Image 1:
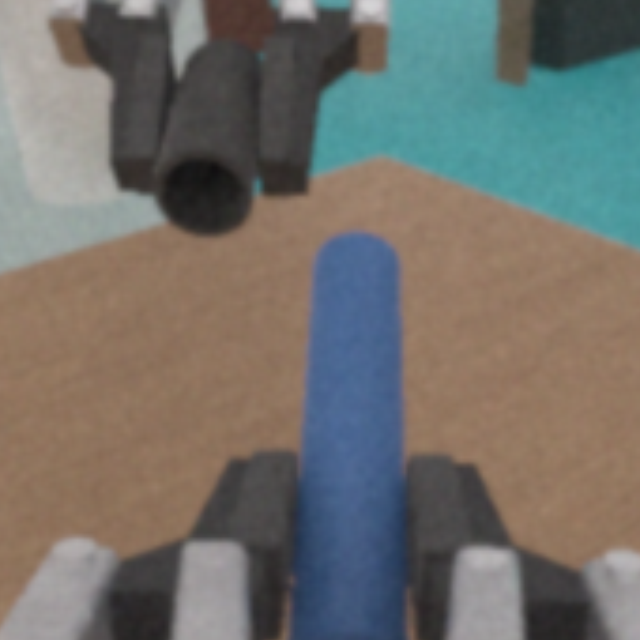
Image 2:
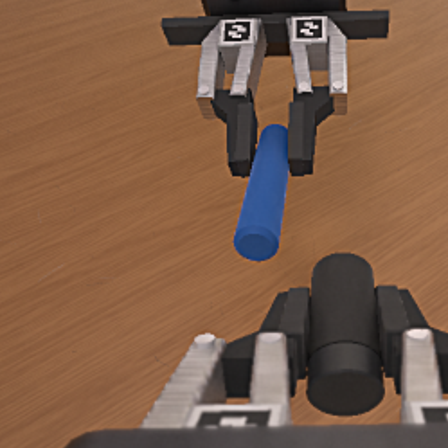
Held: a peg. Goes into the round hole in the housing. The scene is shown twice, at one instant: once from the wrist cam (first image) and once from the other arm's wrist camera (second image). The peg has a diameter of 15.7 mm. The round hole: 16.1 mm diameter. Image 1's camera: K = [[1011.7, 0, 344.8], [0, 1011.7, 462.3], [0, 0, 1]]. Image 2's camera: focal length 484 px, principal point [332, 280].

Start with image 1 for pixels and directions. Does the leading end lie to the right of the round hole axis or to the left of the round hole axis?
Right
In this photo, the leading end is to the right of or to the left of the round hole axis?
Right
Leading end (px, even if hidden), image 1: [357, 261]
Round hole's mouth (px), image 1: [203, 195]
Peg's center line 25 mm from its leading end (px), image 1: [354, 354]
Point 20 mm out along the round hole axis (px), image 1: [190, 259]
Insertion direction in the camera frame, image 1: [0.02, -0.75, 0.67]
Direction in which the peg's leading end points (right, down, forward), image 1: [0.02, -0.75, 0.67]
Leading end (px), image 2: [255, 247]
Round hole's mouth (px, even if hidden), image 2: [342, 276]
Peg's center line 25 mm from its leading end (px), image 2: [263, 207]
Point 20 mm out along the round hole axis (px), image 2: [341, 238]
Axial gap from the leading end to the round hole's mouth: 18 mm
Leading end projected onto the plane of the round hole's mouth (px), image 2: [248, 281]
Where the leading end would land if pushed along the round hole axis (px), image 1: [358, 204]
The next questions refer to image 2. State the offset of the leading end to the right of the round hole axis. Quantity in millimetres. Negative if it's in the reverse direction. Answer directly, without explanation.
-29
